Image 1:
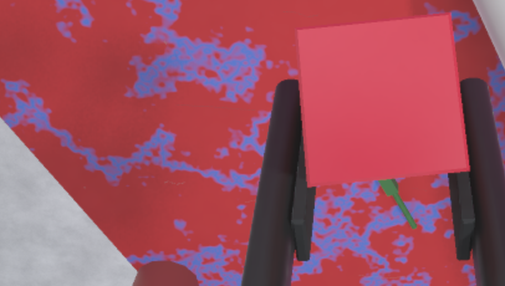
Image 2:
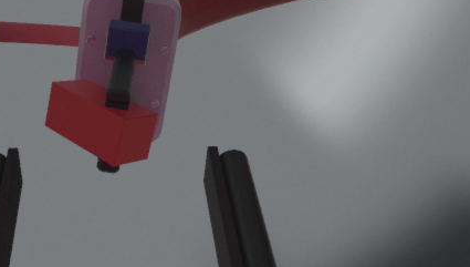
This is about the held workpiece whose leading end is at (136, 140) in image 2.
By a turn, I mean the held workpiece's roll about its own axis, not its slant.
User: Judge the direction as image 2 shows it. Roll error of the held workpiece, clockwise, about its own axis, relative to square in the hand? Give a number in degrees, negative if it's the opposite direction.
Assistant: 5
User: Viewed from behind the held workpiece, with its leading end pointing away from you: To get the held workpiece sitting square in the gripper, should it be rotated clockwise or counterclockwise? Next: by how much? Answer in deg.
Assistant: Clockwise, 5°
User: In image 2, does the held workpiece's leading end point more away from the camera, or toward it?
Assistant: Toward
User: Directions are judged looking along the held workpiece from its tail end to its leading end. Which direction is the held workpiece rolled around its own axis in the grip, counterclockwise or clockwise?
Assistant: Counterclockwise
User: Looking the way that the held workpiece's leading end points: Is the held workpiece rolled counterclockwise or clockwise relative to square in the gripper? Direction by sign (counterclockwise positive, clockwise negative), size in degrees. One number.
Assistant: 5
